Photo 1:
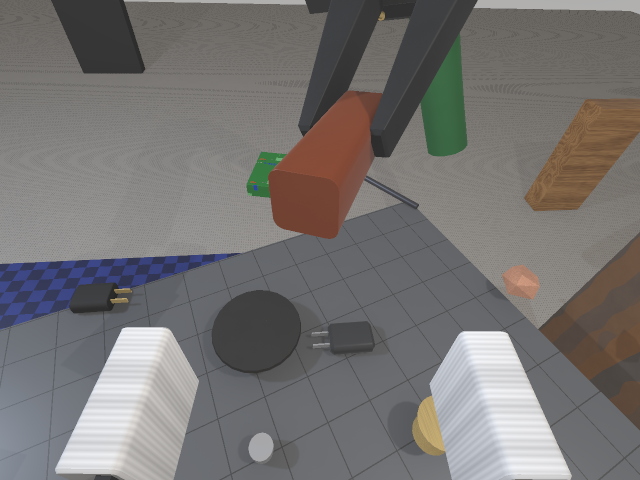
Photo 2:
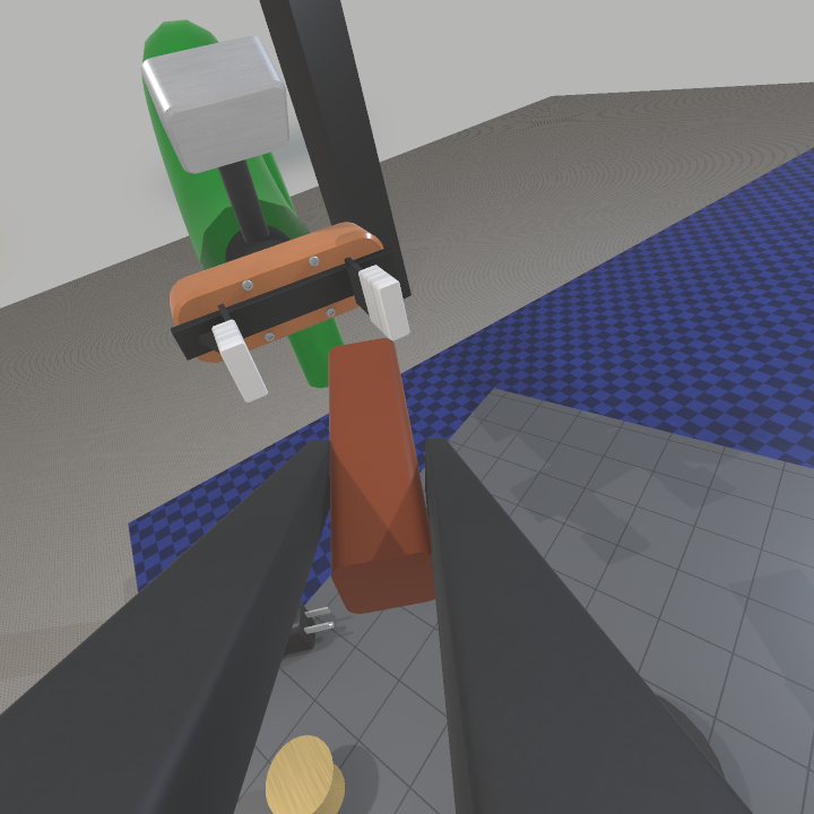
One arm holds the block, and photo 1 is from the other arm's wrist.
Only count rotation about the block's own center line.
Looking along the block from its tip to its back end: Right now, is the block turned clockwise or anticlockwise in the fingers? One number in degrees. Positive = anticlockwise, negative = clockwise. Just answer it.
-7
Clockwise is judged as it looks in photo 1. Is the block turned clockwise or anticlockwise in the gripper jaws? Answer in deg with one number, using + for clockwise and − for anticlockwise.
7
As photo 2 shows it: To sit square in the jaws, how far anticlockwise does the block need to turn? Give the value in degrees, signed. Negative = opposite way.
-7
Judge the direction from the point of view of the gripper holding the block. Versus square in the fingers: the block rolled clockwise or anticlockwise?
anticlockwise
